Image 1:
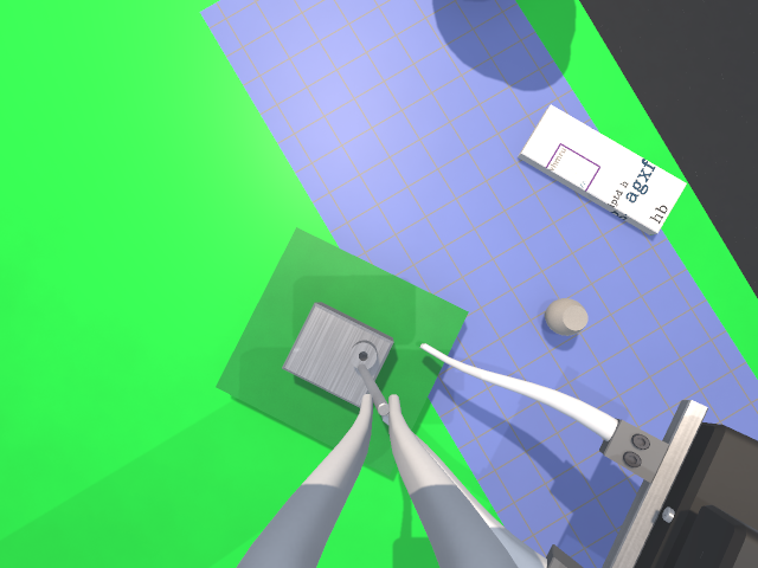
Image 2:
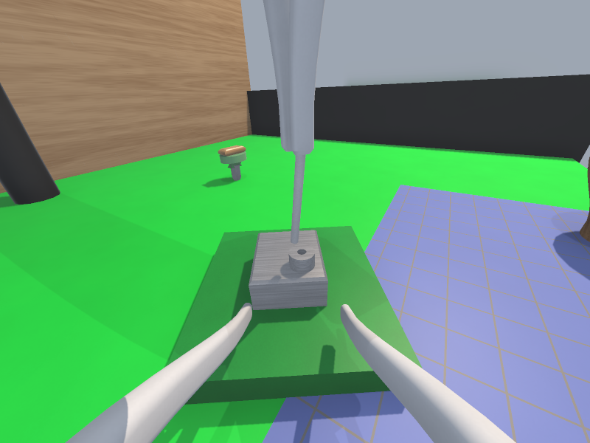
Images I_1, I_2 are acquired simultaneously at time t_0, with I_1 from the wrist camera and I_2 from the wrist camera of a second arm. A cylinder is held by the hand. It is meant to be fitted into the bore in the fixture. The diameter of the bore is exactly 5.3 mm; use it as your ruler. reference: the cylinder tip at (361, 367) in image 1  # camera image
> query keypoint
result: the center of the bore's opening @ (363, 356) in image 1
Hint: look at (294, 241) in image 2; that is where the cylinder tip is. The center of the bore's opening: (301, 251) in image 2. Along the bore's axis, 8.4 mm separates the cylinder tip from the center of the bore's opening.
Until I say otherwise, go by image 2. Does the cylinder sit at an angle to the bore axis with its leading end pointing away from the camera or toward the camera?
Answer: away

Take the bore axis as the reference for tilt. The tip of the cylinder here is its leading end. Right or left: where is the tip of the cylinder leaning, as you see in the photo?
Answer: left

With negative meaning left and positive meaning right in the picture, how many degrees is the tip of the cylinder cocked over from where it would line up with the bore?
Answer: -5.0°

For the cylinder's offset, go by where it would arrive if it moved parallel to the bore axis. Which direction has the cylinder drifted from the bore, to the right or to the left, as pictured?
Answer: It has drifted to the left.

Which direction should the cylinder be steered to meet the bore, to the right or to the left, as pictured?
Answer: It should be steered to the right.

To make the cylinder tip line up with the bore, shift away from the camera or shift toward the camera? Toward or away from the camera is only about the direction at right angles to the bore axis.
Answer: away

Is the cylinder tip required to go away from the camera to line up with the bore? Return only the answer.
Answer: yes
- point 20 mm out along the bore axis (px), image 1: (360, 364)
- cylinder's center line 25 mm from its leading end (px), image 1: (368, 379)
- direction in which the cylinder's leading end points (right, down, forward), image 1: [-0.17, 0.04, 0.98]
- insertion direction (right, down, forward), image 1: [0.01, 0.04, 1.00]
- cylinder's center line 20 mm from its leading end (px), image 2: (296, 212)
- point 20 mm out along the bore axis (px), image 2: (300, 221)
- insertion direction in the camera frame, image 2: [0.04, 0.87, 0.49]
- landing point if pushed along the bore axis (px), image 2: (294, 253)
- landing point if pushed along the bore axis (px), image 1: (362, 364)
